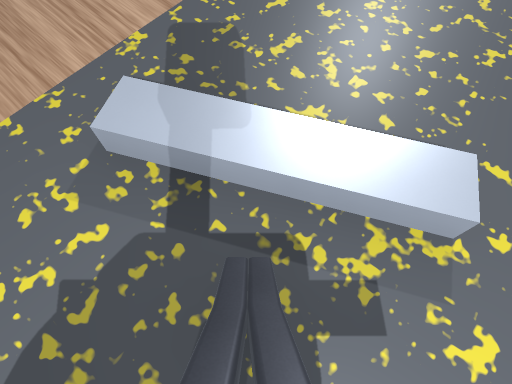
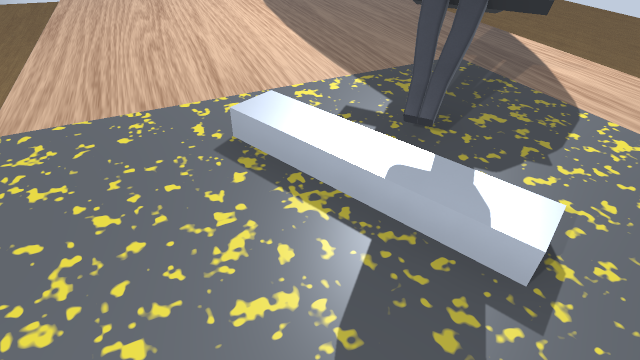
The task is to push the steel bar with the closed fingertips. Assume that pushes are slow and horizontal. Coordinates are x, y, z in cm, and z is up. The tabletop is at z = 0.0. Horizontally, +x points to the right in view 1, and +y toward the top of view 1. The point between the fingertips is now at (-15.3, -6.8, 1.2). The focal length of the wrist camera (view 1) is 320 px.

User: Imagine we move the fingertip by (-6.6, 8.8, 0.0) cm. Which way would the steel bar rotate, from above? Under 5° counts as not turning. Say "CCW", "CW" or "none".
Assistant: CW

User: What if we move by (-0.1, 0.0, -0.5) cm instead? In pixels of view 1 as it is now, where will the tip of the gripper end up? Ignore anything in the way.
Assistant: (246, 272)

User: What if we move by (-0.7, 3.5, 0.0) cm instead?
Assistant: (232, 192)

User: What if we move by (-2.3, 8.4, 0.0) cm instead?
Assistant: (205, 108)
